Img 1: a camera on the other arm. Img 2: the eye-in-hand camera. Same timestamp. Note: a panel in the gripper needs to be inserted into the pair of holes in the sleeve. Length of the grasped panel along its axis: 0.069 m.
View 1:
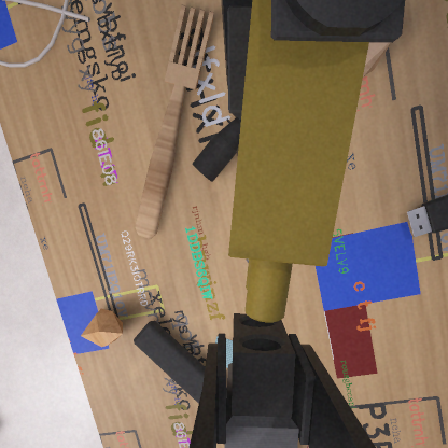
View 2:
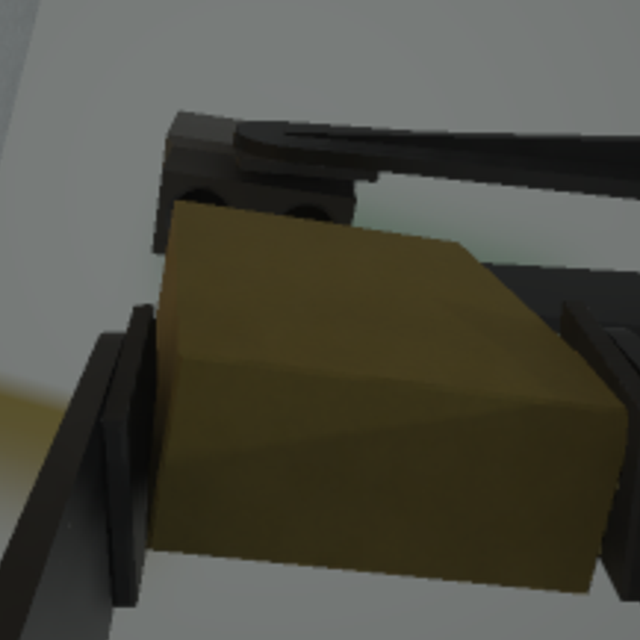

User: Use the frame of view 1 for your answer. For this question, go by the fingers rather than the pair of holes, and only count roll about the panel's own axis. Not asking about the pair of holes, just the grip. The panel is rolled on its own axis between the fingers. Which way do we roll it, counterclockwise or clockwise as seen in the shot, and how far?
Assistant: Counterclockwise, 11°
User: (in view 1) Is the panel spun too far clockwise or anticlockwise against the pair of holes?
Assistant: clockwise
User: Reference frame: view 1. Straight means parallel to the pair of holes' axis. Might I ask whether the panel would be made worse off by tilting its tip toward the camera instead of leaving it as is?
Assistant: No
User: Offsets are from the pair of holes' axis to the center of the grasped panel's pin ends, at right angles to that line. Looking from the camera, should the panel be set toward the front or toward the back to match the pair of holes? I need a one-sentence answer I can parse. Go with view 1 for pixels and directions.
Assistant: It should be set toward the back.
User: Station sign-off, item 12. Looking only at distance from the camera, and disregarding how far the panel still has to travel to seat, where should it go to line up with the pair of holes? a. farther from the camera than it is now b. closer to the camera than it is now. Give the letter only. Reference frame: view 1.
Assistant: a
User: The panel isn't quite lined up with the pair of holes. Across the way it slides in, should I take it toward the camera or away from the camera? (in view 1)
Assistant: away
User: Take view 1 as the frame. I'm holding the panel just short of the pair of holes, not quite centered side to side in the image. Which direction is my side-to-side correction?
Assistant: Leftward.
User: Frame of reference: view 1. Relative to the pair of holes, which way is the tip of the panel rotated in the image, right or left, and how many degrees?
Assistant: Left, 5 degrees
